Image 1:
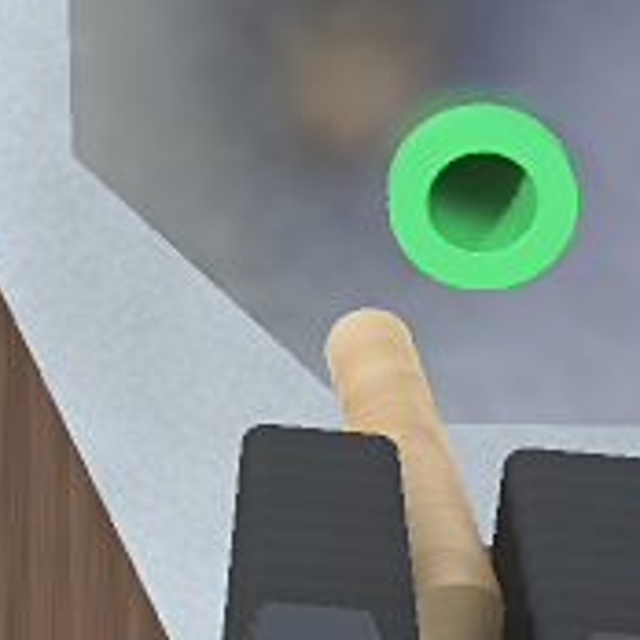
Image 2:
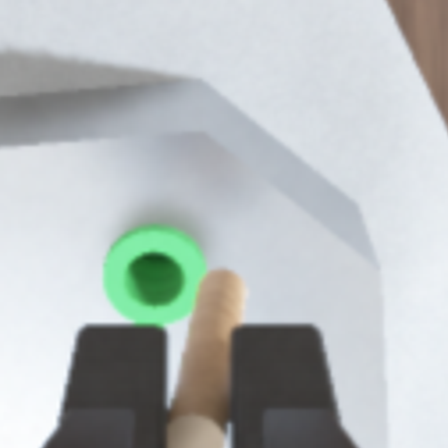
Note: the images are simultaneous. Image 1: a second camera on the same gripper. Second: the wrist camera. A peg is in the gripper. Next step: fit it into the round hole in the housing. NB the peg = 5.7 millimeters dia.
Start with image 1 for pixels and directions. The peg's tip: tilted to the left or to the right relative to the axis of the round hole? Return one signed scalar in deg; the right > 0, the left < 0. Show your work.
Tip at (368, 348)
30 mm back along its center line: (453, 617)
If it were straight, that would be at (397, 617)
The difference has a component of 55.5 px to the right
At about 18.76 px/mm, that's 55.5 / 18.76 = 3.0 mm
Its rear end leans asin(3.0 / 30) = 6° that way, so its tip points to the left
Final answer: -6
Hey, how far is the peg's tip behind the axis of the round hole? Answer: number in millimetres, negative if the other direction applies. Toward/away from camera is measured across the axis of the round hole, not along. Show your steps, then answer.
Image 1: tip at (368, 348), round hole at (483, 204)
Image 2: tip at (221, 291), round hole at (154, 279)
Let g be the gap along the axis, d the offset away from image 1's camera, and s the offset to the right in image 1
s ≈ -9.3 mm
In image 1 it looks 7.6 mm out along the axis: 0.43 g + 0.9 d + 0.06 s = 7.6
In image 2 it looks 0.7 mm out along the axis: 0.43 g - 0.85 d + 0.3 s = 0.7
Solving: g = 13.4 mm, d = 2.7 mm
Final answer: 2.7
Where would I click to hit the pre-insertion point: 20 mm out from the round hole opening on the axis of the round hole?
(514, 339)
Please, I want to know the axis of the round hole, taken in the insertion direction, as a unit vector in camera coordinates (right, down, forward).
[0.05, -0.24, 0.97]
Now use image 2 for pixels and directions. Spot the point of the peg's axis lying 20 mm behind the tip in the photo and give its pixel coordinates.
(205, 379)
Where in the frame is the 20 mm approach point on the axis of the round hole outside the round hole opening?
(148, 356)
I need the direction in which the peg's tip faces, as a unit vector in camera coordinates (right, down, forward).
[0.10, -0.35, 0.93]
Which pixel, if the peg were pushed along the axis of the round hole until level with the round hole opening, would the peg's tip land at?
(219, 244)
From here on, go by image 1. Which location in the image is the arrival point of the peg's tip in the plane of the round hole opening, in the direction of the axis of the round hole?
(358, 256)
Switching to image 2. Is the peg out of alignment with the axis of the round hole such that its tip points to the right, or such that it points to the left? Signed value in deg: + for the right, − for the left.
6
